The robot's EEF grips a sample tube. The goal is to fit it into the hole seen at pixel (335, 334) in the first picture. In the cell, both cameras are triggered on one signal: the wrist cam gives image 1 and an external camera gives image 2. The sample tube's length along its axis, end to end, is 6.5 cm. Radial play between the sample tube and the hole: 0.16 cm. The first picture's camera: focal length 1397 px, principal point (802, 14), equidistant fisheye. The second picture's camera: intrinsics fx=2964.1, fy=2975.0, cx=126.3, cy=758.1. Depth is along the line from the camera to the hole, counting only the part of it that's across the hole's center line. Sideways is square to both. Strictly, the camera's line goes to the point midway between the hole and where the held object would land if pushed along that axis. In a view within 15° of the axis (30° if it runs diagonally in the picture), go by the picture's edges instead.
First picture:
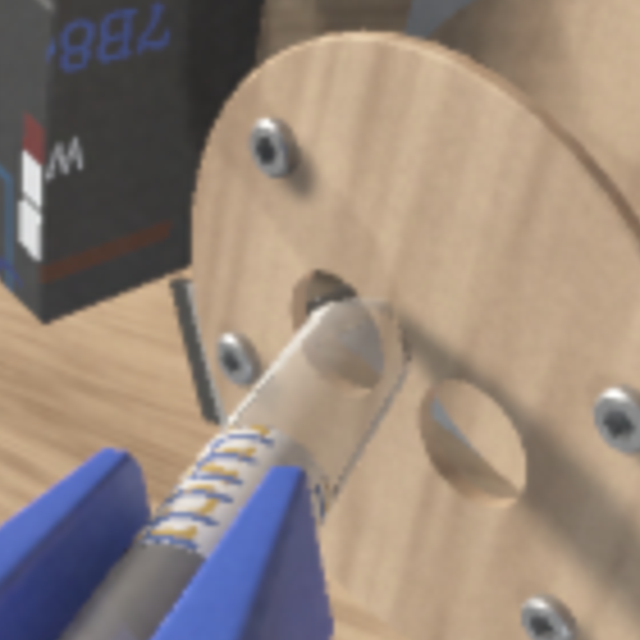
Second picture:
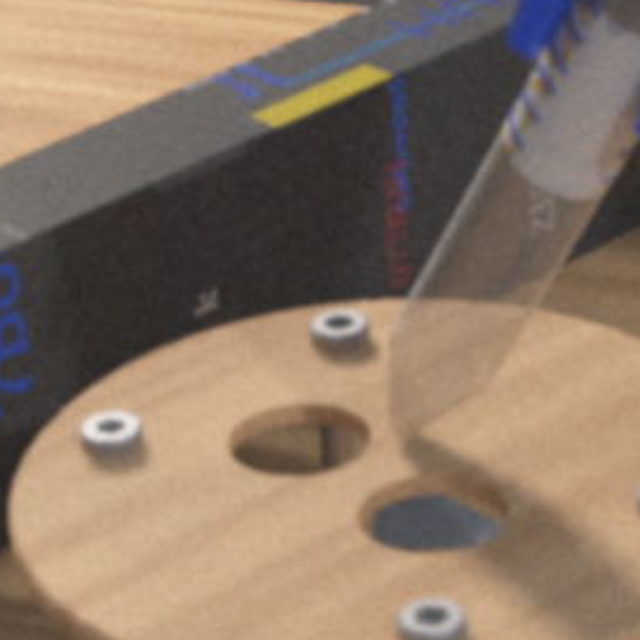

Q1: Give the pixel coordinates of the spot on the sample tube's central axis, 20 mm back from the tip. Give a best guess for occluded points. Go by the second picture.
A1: (493, 265)

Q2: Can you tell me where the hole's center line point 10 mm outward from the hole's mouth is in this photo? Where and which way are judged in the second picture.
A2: (292, 342)

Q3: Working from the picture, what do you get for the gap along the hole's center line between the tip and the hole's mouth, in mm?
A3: 0.7

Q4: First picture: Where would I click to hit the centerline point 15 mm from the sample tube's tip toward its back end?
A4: (335, 382)

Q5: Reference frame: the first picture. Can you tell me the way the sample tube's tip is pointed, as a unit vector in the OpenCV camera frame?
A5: [0.00, -0.20, 0.98]

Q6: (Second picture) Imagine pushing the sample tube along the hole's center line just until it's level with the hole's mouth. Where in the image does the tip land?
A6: (401, 431)

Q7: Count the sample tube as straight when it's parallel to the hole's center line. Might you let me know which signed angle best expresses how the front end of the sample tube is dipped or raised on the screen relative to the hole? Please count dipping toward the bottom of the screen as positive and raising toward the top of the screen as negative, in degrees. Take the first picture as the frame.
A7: -13°

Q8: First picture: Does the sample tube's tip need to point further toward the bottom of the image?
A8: Yes

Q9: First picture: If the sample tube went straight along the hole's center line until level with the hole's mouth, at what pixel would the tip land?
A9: (389, 309)

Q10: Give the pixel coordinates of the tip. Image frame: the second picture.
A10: (401, 424)

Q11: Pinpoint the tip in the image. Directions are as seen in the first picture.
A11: (383, 312)

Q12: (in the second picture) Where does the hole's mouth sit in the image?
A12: (299, 439)

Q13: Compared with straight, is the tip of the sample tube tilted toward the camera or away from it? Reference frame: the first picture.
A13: The tip is tilted 25° away from the camera.

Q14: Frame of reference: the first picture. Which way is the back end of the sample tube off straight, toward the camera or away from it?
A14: Toward the camera, by 25°.

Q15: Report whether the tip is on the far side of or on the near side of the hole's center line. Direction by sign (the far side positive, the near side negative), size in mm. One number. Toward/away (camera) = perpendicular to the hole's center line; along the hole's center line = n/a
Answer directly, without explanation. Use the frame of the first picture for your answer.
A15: -9.4
